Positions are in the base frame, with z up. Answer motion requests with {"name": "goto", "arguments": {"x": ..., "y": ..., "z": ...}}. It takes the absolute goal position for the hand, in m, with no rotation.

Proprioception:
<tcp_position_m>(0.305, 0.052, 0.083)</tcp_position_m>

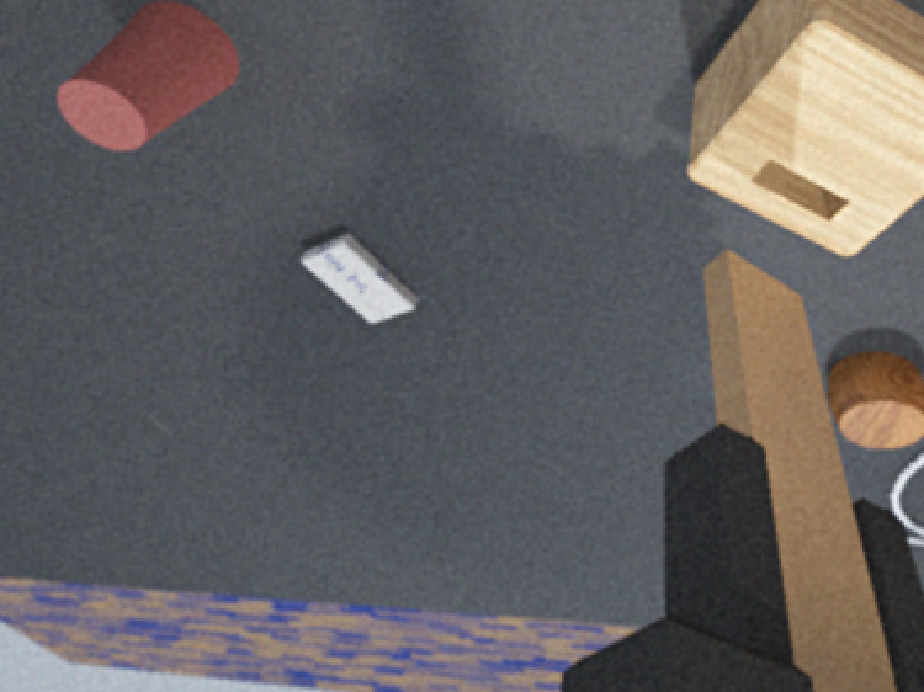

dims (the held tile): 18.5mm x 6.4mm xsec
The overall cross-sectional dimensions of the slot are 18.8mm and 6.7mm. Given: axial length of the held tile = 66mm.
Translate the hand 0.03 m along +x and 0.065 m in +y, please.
{"name": "goto", "arguments": {"x": 0.335, "y": 0.117, "z": 0.083}}
